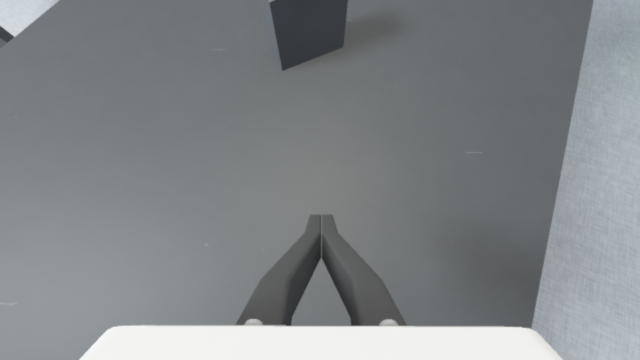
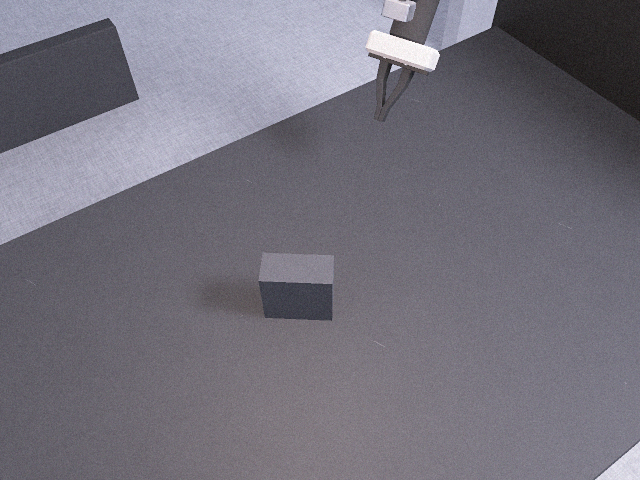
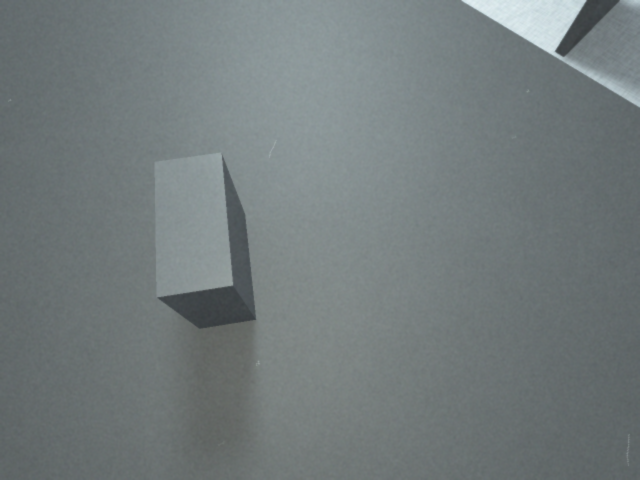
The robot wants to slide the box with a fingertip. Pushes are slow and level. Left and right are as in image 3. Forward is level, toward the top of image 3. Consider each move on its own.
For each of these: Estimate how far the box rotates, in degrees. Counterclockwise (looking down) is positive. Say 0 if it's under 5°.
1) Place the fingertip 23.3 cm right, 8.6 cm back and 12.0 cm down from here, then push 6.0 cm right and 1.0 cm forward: 28
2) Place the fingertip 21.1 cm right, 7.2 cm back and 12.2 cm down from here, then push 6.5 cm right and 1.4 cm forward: -27
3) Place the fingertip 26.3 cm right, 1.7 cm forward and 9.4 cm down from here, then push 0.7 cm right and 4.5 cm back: 0
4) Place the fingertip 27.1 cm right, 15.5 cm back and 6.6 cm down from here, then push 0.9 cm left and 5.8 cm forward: -16
